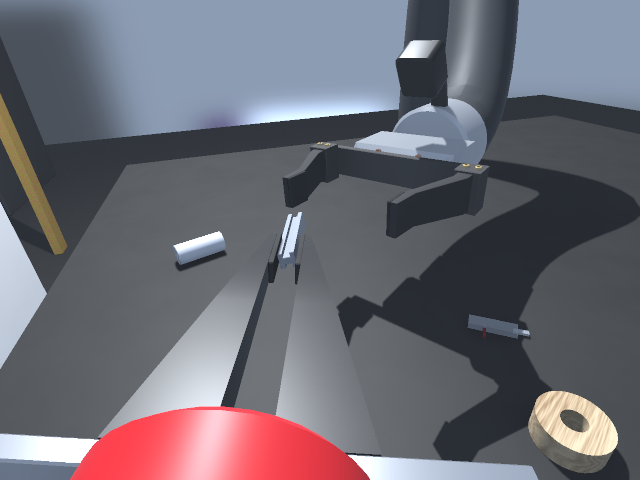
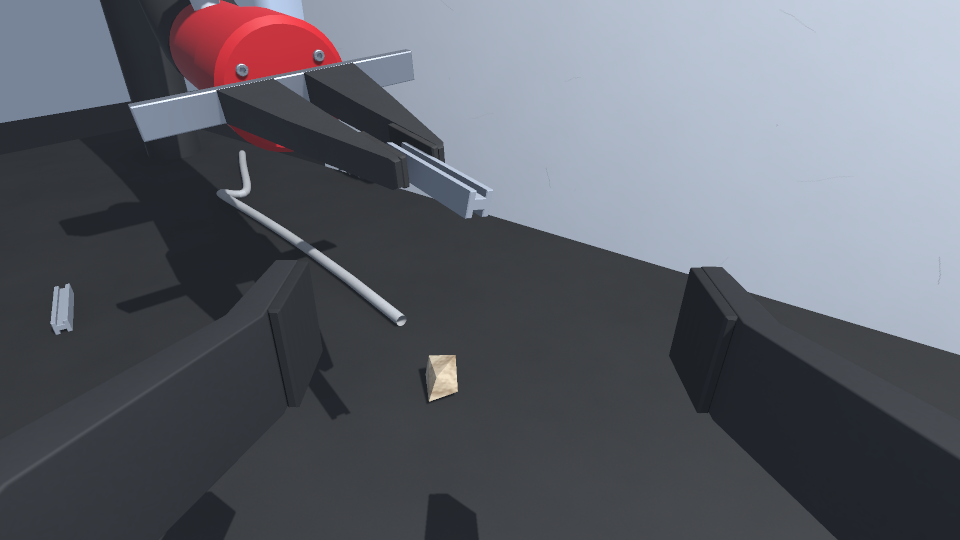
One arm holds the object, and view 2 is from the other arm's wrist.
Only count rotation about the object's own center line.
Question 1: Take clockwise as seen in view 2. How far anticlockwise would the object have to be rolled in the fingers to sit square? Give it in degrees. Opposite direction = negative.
15
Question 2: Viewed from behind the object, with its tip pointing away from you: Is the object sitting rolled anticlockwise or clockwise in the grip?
Anticlockwise
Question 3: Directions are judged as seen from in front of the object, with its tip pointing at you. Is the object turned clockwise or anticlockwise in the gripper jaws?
Clockwise
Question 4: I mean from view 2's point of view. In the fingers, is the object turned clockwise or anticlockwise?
Clockwise
